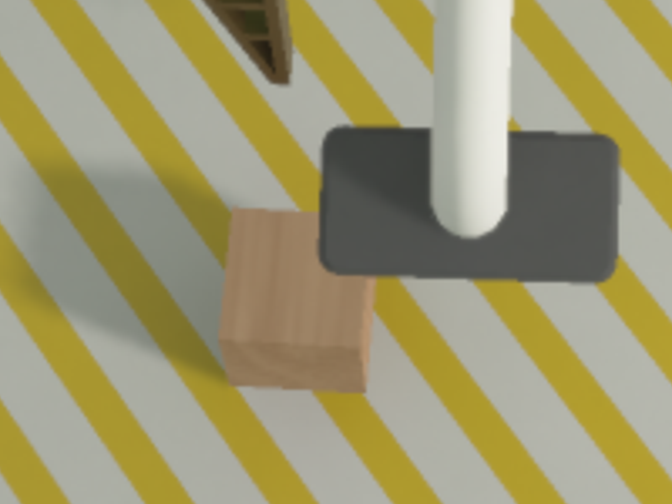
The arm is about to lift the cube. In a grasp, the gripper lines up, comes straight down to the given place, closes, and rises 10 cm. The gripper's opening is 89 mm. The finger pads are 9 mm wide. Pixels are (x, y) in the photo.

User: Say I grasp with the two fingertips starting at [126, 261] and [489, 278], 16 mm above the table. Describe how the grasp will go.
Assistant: It's held firmly, and lifts cleanly.
